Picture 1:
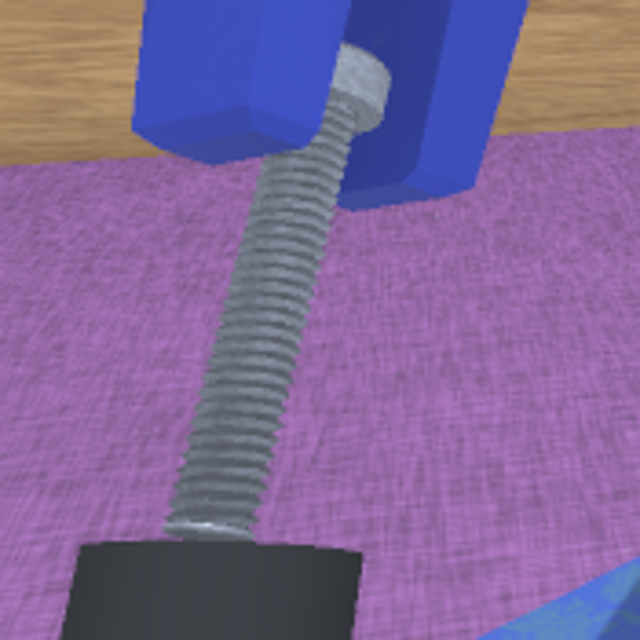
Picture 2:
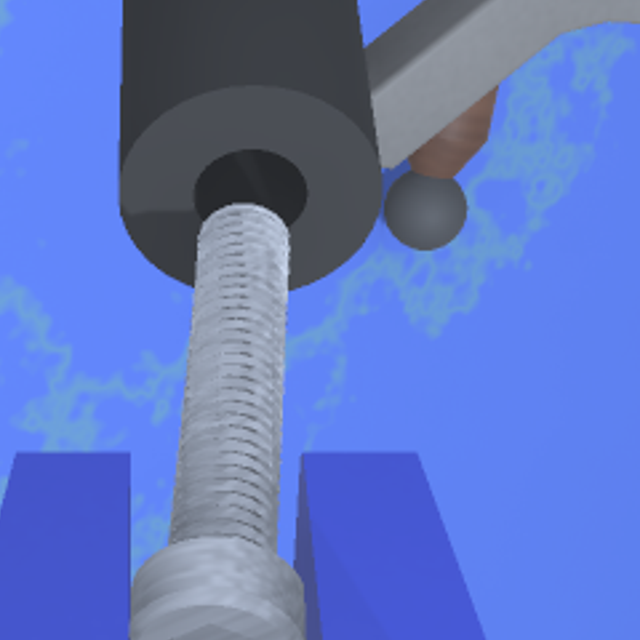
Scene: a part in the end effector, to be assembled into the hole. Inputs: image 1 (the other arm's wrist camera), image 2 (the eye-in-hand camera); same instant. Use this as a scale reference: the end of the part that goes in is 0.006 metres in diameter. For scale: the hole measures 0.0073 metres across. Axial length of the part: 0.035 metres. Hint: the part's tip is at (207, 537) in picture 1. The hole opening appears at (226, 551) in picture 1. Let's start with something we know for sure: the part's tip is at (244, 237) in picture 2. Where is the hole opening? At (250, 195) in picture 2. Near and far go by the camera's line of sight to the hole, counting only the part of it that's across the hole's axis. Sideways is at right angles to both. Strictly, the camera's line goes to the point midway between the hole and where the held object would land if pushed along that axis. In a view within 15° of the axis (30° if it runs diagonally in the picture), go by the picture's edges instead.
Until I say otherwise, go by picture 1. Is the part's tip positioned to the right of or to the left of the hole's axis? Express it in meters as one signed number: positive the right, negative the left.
-0.0013

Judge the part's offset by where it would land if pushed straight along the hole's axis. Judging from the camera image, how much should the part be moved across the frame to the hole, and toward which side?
1.3 mm toward the right

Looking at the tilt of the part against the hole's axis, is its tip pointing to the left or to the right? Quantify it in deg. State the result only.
Left, 4 degrees

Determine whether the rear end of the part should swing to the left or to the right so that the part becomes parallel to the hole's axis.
Left

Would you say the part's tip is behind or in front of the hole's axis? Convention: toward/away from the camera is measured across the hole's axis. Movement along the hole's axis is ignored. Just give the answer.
Behind

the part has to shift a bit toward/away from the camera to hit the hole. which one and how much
toward, 2.3 mm

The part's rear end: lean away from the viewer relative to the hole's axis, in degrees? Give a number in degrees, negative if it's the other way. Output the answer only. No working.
2

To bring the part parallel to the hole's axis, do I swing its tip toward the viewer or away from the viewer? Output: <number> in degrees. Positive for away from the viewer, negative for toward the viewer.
2

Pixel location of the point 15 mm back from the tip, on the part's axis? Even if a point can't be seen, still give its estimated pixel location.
(265, 315)

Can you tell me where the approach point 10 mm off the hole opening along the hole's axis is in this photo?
(254, 394)

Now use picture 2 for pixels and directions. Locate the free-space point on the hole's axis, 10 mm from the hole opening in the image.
(256, 296)

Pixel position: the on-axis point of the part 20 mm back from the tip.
(229, 451)

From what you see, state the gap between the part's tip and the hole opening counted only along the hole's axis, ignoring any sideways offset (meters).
0.0010 m

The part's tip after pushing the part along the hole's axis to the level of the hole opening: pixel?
(244, 228)

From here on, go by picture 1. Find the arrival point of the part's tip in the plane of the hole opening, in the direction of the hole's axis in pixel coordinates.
(204, 553)
